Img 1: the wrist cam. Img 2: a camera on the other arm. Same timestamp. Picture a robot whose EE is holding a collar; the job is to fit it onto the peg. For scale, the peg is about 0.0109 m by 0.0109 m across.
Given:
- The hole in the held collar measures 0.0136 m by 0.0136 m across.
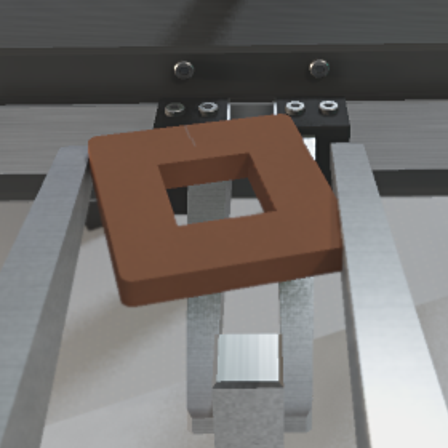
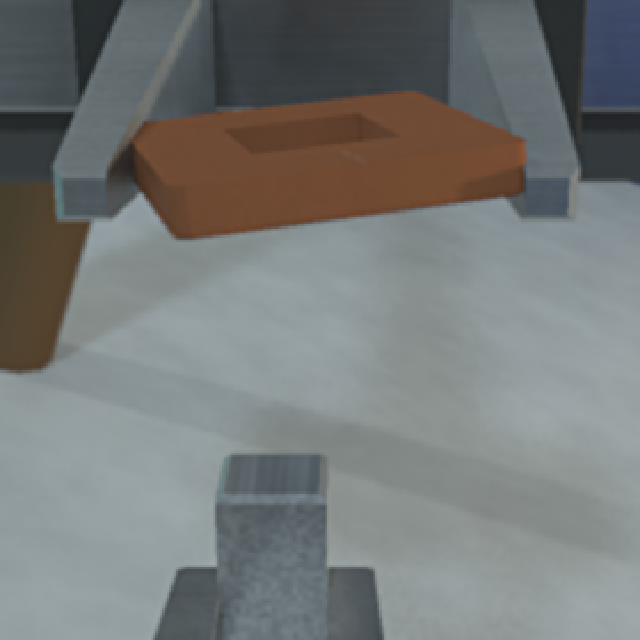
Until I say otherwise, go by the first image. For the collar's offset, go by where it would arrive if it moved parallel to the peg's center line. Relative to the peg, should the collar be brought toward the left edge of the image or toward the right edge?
It should be brought toward the right edge.
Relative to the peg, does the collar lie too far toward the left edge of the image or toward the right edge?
It lies too far toward the left edge.
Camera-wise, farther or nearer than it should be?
Nearer
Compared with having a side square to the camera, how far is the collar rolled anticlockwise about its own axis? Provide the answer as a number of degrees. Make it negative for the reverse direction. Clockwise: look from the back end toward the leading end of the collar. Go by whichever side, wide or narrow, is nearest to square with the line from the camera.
15.5
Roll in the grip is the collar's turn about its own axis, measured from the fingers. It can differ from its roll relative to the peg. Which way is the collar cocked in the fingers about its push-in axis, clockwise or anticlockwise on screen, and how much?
anticlockwise, 16.3°
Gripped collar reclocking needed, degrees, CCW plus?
-16.3°
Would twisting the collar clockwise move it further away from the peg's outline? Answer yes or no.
No
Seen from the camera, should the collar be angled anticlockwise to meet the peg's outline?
No
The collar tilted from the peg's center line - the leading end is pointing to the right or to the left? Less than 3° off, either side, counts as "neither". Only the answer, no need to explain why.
Left
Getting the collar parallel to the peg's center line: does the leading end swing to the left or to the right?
Right
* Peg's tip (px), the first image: [247, 357]
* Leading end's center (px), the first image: [214, 213]
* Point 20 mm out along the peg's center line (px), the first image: [245, 259]
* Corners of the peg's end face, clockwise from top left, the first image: [218, 334], [277, 334], [278, 380], [216, 381]
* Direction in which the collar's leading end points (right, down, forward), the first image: [-0.05, 0.87, 0.48]
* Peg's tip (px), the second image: [273, 473]
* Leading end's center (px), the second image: [311, 181]
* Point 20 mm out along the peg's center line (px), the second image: [269, 281]
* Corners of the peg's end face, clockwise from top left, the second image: [230, 454], [320, 454], [319, 493], [222, 493]
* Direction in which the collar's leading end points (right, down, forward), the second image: [0.06, 0.93, 0.37]
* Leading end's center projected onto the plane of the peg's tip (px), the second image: [314, 468]
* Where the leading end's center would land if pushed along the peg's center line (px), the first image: [221, 362]
